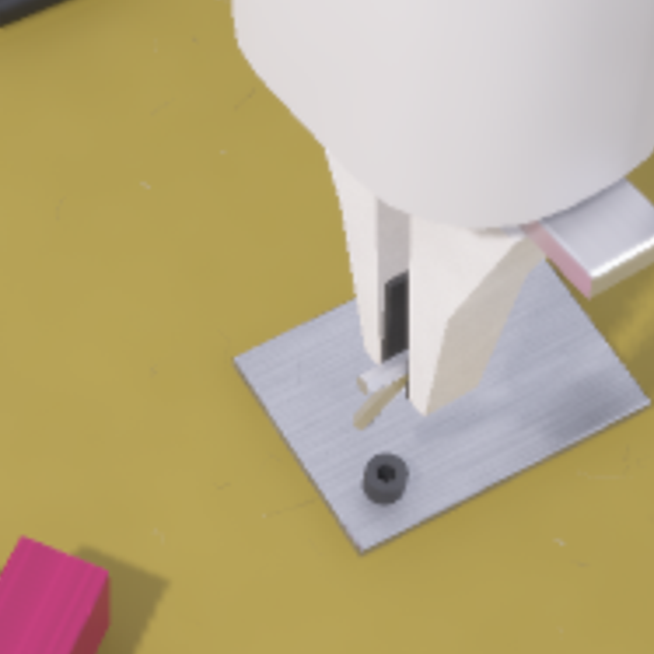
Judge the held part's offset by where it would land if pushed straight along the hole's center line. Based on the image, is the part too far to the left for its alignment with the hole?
Yes

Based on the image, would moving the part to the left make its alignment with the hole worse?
Yes

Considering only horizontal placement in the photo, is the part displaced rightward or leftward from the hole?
It's displaced leftward.

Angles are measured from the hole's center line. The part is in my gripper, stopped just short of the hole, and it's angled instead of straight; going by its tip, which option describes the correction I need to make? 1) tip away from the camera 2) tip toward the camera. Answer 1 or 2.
2

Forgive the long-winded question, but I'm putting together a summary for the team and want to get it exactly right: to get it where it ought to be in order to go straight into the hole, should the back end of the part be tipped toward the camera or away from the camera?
Away

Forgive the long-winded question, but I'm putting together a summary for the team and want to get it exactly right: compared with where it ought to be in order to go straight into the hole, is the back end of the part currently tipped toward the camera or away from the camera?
Toward

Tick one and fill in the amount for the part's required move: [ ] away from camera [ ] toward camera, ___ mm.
Away from camera, 1.8 mm

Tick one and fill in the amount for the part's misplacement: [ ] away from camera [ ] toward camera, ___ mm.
Toward camera, 1.8 mm

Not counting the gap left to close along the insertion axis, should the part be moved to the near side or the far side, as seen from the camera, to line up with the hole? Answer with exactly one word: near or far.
far

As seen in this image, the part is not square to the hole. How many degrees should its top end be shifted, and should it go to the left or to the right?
13 degrees, to the left

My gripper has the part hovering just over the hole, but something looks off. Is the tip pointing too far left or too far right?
Too far left.

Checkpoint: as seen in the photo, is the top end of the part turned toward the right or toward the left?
right
